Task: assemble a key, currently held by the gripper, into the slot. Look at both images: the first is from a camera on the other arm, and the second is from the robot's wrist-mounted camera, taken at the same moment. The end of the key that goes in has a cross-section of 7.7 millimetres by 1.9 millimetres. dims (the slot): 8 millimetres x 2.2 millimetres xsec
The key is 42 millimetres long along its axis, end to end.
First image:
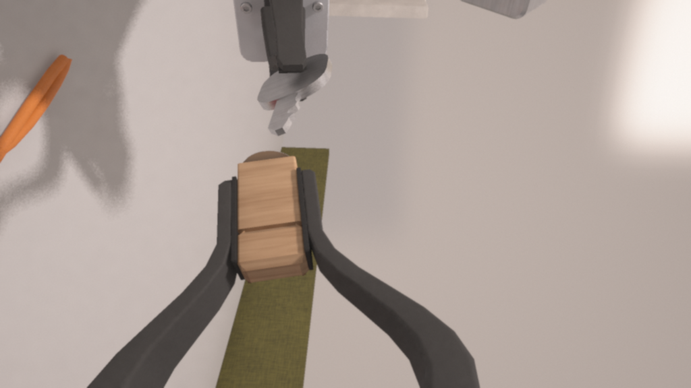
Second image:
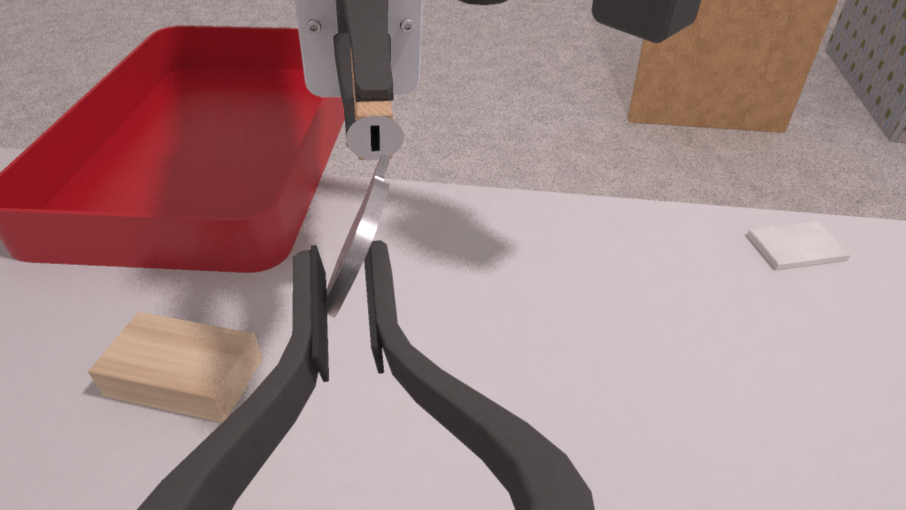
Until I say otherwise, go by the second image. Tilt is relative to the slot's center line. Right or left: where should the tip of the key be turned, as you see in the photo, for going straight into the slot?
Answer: left

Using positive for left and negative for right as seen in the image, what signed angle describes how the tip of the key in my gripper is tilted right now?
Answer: -14°

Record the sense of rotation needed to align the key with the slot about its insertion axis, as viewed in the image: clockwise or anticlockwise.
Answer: anticlockwise

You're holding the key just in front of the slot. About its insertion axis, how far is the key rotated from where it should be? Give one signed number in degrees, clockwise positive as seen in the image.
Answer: +21°

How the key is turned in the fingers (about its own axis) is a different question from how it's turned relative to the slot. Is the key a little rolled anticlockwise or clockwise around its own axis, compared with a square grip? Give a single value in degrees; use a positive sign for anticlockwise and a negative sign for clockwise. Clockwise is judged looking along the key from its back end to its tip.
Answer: -29

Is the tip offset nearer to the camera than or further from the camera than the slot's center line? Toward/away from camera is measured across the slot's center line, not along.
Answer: nearer

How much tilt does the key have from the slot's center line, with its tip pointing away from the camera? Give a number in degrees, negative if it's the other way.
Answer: 11
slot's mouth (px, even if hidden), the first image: (268, 169)
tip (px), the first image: (280, 131)
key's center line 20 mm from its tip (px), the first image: (290, 96)
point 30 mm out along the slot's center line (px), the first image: (264, 90)
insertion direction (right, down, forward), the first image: [0.14, 0.79, -0.59]
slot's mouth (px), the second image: (375, 138)
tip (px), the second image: (384, 158)
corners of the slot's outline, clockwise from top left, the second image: (370, 125), (379, 125), (380, 150), (371, 151)
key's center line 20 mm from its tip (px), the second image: (366, 213)
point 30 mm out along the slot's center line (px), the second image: (385, 233)
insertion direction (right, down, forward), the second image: [-0.15, -0.78, 0.61]
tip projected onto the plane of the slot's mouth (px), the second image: (380, 126)
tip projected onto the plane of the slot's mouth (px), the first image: (282, 164)
